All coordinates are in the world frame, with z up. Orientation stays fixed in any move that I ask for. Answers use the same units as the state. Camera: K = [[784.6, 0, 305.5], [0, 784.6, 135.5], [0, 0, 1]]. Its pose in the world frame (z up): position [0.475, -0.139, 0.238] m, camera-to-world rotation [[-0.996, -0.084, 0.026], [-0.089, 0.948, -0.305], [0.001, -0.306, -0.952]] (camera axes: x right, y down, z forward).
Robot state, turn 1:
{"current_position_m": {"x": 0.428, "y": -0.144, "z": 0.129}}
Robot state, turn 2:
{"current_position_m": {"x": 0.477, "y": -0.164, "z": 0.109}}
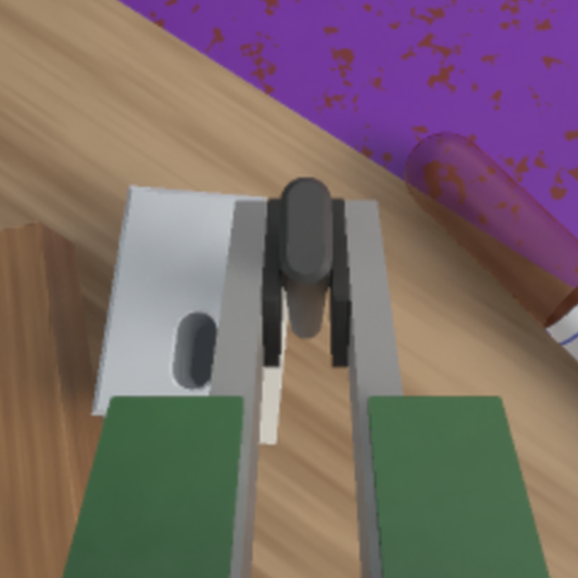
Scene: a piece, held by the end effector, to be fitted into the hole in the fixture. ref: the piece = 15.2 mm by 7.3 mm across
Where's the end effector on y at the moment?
-0.164 m
